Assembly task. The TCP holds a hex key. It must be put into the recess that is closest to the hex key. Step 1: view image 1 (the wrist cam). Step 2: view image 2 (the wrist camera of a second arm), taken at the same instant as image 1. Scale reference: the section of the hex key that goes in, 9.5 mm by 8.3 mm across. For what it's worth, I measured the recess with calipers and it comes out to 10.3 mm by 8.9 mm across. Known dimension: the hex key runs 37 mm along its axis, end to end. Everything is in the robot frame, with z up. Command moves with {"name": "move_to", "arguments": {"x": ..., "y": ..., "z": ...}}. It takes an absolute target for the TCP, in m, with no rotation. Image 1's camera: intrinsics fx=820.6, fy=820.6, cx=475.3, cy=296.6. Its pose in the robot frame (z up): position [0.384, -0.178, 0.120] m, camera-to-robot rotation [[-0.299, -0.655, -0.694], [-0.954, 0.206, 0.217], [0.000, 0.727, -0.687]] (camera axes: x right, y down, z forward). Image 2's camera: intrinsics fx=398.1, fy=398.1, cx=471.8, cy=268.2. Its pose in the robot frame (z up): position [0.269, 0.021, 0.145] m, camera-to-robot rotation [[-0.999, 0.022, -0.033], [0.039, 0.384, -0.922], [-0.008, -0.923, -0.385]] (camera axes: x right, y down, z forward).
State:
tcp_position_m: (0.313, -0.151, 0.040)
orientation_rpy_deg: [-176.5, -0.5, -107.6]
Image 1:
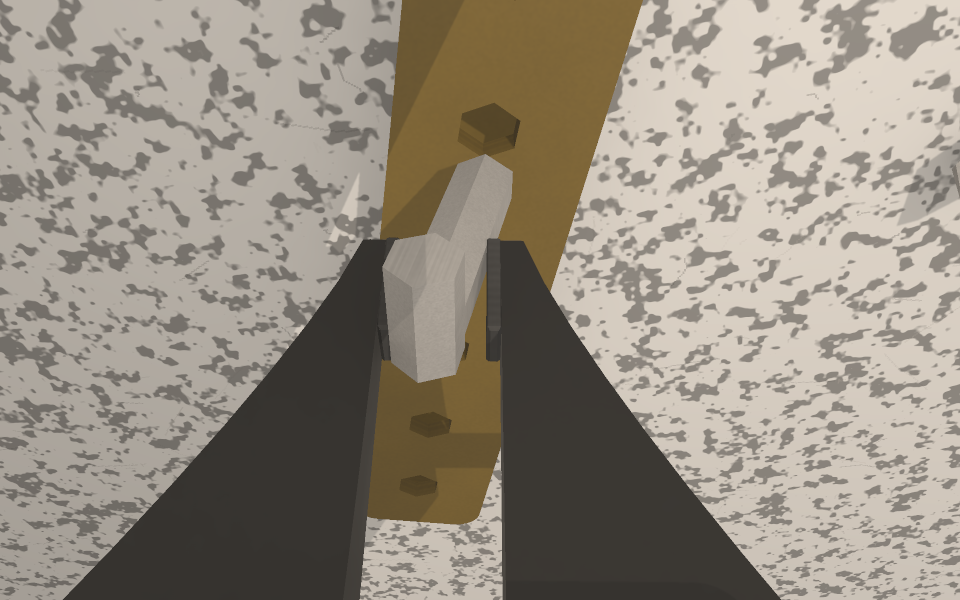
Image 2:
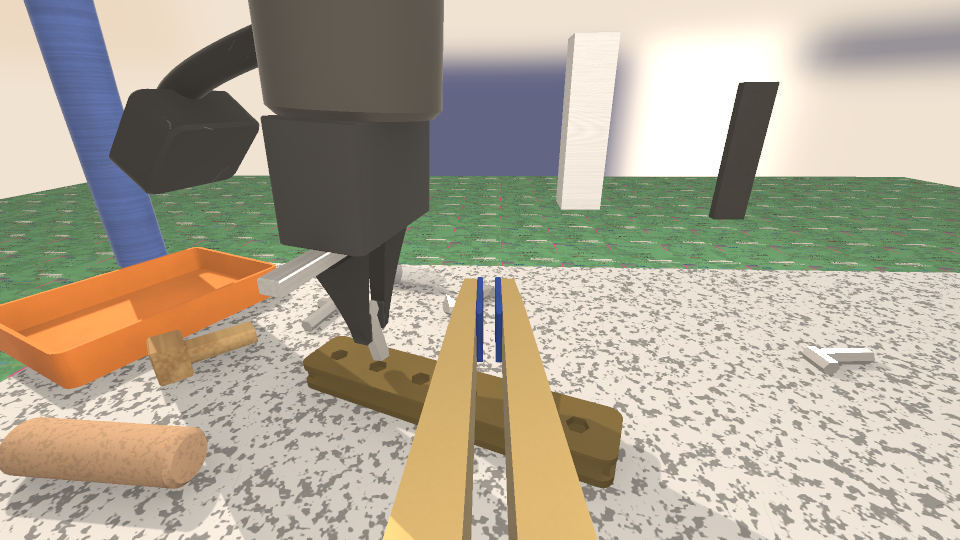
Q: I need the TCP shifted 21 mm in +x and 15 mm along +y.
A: {"name": "move_to", "arguments": {"x": 0.334, "y": -0.136, "z": 0.040}}
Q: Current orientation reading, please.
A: [-176.5, -0.5, -107.6]
